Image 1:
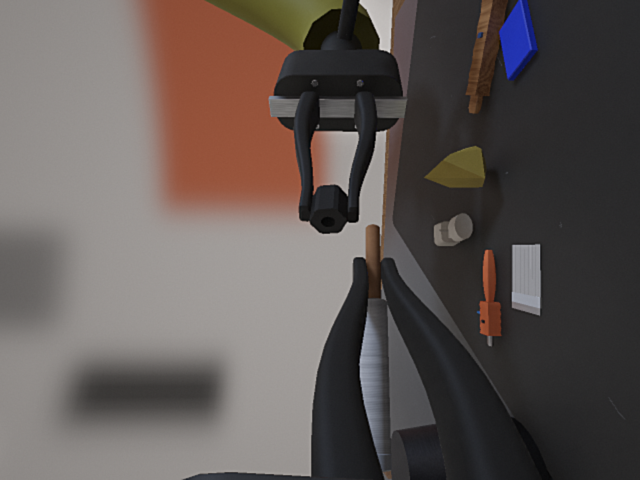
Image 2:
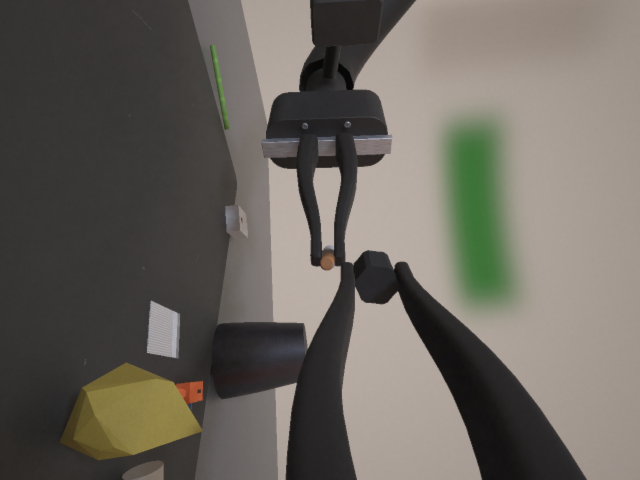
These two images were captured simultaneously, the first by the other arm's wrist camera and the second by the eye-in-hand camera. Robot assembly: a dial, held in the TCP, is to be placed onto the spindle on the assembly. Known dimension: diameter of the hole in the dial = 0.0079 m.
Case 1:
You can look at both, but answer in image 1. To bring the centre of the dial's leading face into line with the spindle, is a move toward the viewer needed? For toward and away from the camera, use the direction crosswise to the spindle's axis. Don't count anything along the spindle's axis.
yes
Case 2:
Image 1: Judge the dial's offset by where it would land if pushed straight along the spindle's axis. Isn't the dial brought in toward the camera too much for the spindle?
No
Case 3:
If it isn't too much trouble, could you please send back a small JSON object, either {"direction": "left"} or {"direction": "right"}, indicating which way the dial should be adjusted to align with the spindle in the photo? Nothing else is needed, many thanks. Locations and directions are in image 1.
{"direction": "right"}
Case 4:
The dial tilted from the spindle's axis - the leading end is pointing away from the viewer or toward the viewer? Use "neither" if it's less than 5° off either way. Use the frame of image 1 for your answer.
toward
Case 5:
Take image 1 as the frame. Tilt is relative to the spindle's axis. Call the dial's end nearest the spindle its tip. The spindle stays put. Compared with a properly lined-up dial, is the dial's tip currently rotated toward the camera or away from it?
The tip is rotated 19° toward the camera.
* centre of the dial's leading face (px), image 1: (328, 222)
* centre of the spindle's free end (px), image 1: (372, 226)
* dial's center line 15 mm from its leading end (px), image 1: (329, 203)
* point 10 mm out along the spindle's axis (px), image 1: (372, 210)
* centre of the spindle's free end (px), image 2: (326, 263)
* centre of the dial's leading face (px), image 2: (372, 267)
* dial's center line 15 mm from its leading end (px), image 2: (375, 280)
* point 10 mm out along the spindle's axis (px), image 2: (326, 265)
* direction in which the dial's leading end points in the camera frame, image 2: [0.04, -0.33, 0.94]
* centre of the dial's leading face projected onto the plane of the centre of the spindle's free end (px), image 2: (372, 267)
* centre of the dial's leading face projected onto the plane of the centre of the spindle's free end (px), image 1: (327, 227)
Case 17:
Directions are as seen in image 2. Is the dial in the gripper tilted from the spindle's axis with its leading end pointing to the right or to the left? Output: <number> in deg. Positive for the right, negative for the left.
0
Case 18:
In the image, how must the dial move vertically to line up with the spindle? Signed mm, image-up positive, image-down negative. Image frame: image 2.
+2 mm
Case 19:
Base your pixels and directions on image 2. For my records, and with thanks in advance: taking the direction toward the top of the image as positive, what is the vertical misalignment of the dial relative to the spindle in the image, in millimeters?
-2 mm
